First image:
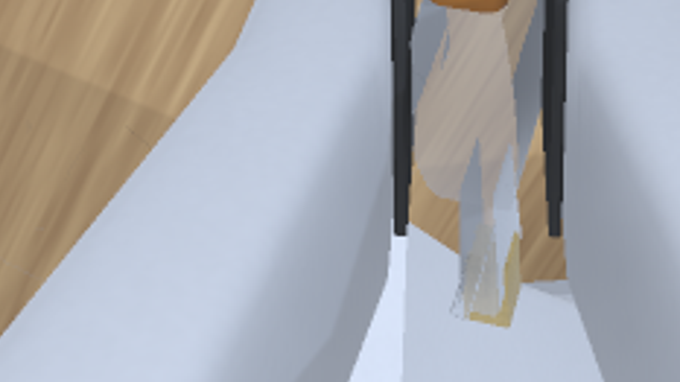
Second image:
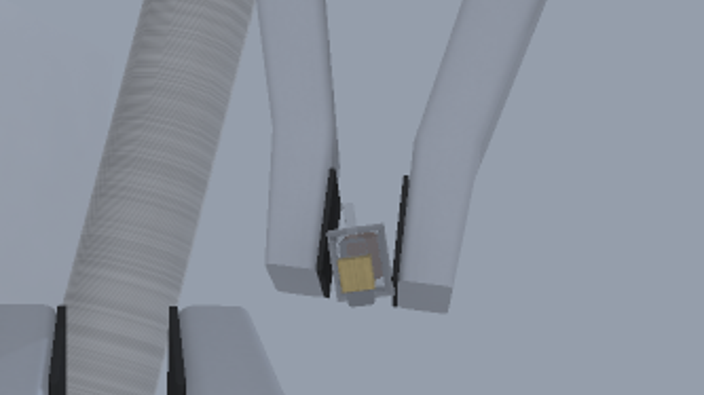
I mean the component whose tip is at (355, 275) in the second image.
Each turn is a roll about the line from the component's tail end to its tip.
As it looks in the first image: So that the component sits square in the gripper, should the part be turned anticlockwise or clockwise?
anticlockwise

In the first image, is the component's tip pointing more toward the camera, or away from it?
away
